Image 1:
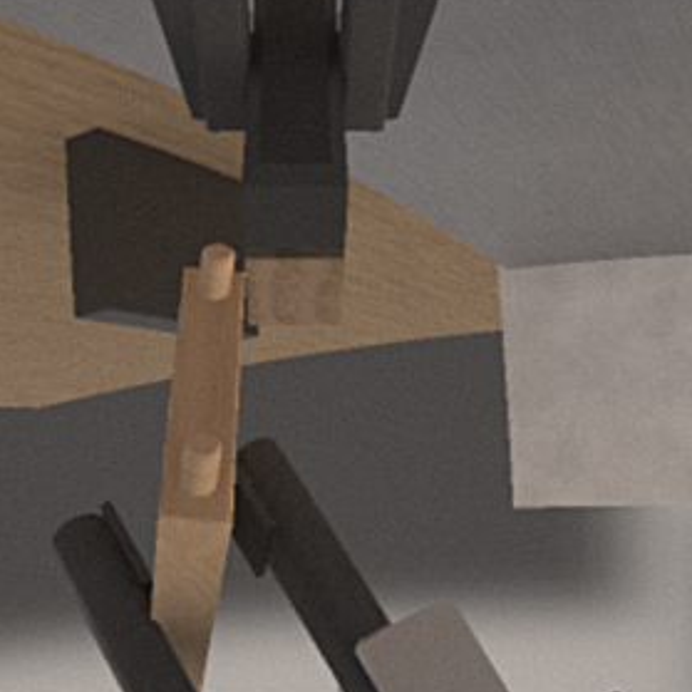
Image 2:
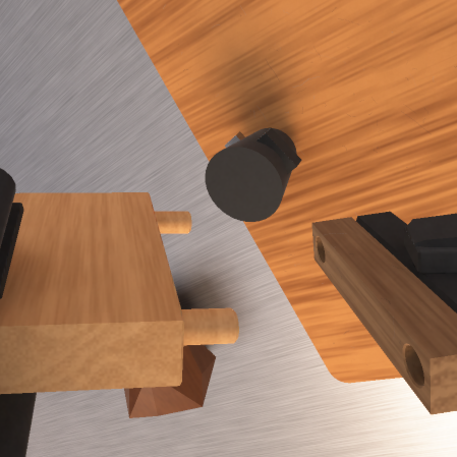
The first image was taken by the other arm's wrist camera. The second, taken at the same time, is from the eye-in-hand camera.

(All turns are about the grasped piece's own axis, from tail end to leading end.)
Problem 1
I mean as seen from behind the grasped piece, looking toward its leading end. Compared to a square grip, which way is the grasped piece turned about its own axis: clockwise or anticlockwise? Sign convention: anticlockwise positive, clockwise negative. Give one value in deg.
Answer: 30
